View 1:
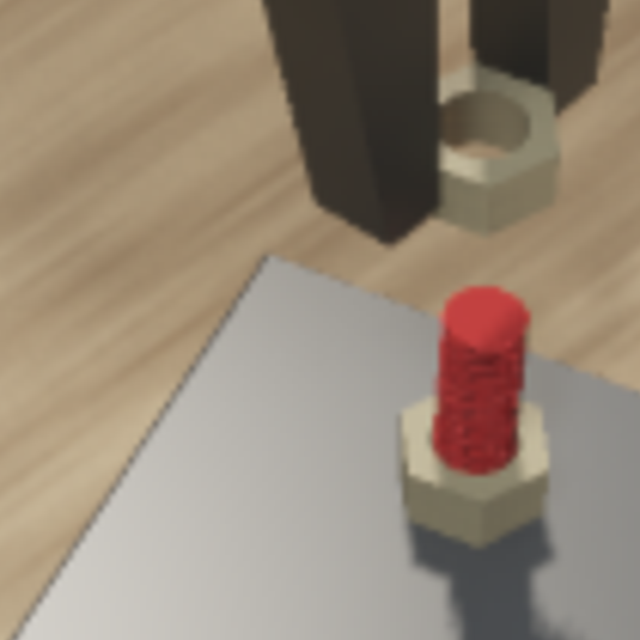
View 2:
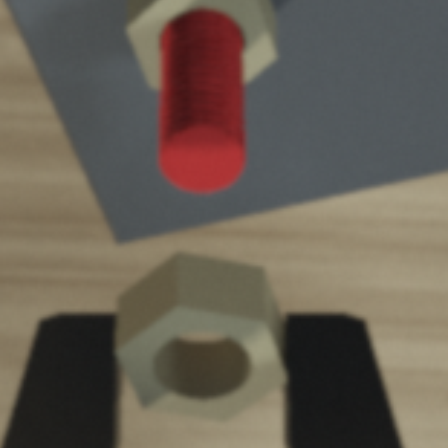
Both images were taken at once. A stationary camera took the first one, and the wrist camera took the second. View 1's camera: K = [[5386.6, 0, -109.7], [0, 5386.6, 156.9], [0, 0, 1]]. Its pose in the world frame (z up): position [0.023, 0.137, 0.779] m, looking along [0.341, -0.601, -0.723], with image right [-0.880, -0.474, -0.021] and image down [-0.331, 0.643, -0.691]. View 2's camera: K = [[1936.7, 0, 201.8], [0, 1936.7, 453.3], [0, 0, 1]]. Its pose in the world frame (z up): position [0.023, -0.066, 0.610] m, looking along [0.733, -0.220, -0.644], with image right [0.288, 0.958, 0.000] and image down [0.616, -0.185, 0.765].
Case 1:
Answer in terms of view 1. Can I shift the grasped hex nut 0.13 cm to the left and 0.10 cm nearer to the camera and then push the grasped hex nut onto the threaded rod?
No. That move goes the wrong way. Move the grasped hex nut 0.13 cm to the right and 0.10 cm nearer to the camera. Then push it straight on.
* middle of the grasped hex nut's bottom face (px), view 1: (477, 178)
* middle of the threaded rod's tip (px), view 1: (485, 315)
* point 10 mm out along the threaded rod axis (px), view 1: (494, 213)
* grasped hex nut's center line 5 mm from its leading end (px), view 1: (481, 125)
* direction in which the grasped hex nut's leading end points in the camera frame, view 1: [0.02, 0.69, 0.72]
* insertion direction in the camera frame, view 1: [0.02, 0.69, 0.72]
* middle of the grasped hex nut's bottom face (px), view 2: (202, 307)
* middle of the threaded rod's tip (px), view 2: (202, 162)
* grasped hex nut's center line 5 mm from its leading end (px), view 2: (202, 365)
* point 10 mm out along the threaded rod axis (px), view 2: (202, 266)
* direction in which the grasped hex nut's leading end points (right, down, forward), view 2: [0.00, -0.77, 0.64]
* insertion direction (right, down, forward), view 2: [0.00, -0.77, 0.64]
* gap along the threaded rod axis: 1.21 cm
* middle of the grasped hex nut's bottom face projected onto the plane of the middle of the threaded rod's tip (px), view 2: (202, 180)
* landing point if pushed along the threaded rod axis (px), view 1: (466, 303)
